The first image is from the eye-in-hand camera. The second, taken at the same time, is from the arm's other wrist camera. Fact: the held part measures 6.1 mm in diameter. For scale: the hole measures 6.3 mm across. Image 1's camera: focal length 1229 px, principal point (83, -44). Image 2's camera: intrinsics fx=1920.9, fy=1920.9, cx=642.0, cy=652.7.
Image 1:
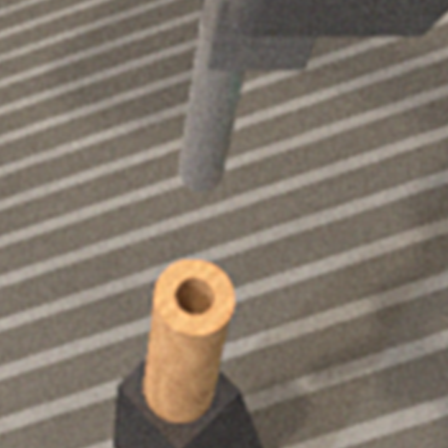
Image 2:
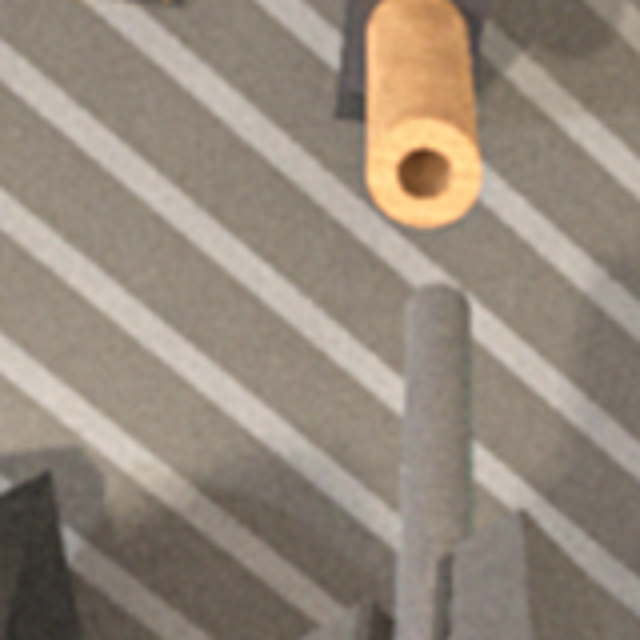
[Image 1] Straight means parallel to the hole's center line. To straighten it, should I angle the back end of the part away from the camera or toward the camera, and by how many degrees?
Away from the camera, 2.7 degrees
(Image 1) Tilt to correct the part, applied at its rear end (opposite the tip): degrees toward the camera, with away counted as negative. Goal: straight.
-2.7°
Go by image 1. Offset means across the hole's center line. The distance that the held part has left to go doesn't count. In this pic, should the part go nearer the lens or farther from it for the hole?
Nearer
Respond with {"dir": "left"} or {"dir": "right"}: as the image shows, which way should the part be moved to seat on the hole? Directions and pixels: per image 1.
{"dir": "right"}
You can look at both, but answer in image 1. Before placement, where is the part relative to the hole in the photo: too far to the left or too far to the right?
It's too far to the left.
